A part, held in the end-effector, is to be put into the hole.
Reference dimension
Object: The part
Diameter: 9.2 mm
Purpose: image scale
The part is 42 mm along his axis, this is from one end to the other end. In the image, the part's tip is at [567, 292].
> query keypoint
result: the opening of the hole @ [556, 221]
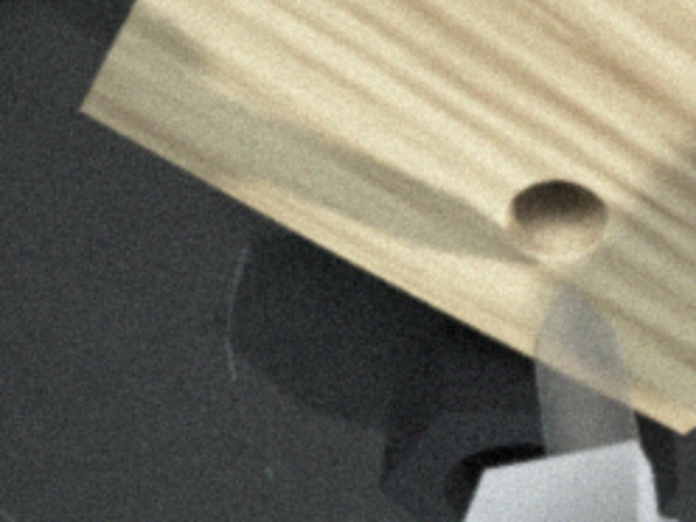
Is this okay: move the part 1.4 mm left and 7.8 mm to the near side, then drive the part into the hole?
Not yet. Swing the part's rear end 7° left, pivoting on its tip. Then make that move, and push it straight in.
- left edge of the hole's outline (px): [505, 220]
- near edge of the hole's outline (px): [556, 182]
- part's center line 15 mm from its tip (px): [584, 394]
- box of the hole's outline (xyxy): [505, 182, 607, 258]
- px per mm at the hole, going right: 9.1
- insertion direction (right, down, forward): [0.01, -0.66, 0.75]
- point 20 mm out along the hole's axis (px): [553, 358]
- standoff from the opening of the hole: 3.2 mm
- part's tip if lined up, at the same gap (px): [555, 241]
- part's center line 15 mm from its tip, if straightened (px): [566, 396]
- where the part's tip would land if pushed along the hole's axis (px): [567, 272]
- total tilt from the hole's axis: 7°
